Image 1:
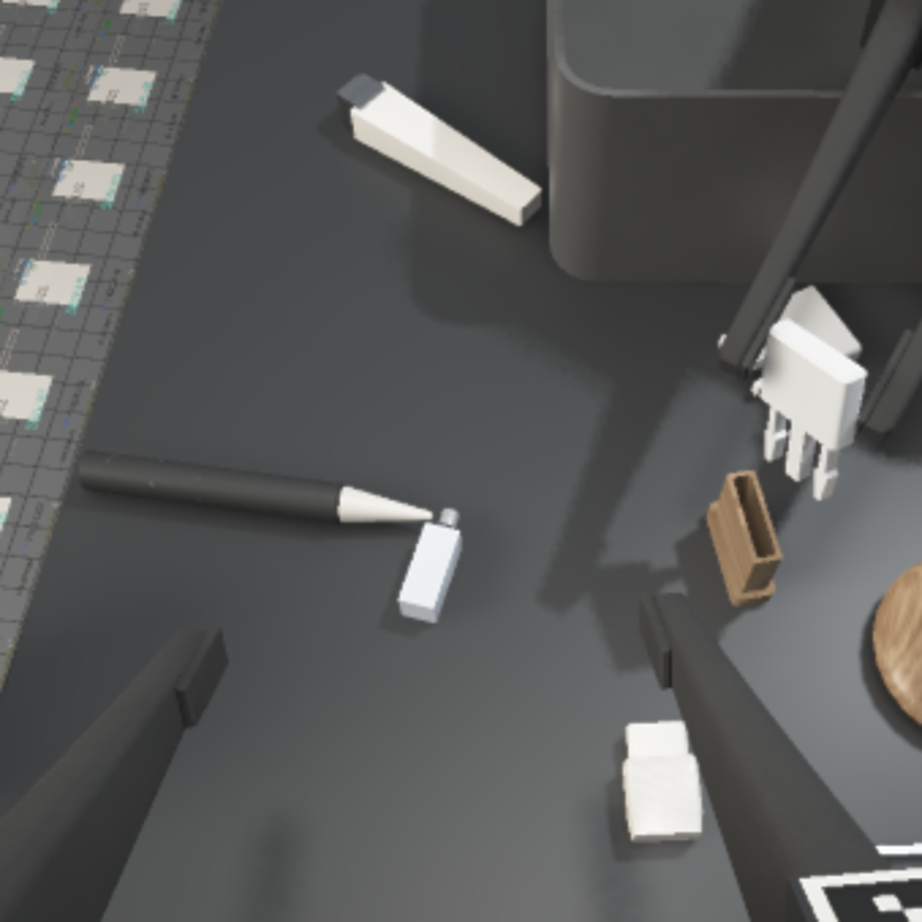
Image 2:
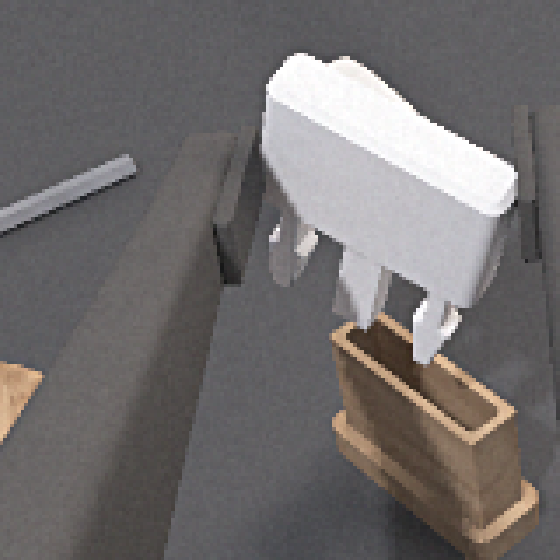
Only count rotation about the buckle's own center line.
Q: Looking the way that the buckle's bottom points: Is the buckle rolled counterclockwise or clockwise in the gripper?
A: clockwise

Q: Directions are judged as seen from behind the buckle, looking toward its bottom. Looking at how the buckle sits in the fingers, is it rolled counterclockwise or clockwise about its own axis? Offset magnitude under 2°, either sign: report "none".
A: clockwise

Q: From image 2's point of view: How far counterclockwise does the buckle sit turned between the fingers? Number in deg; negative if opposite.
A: -31

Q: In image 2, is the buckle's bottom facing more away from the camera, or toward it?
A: away
